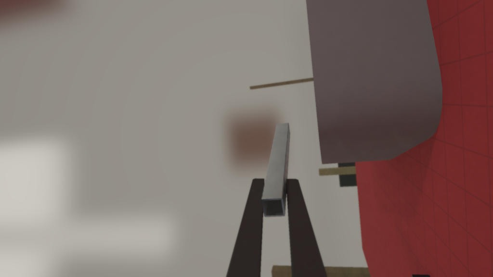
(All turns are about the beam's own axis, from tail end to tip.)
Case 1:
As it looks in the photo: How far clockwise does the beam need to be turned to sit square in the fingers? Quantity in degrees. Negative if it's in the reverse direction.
8
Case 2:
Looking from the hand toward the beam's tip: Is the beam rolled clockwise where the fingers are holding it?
No
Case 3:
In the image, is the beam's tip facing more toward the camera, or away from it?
Away
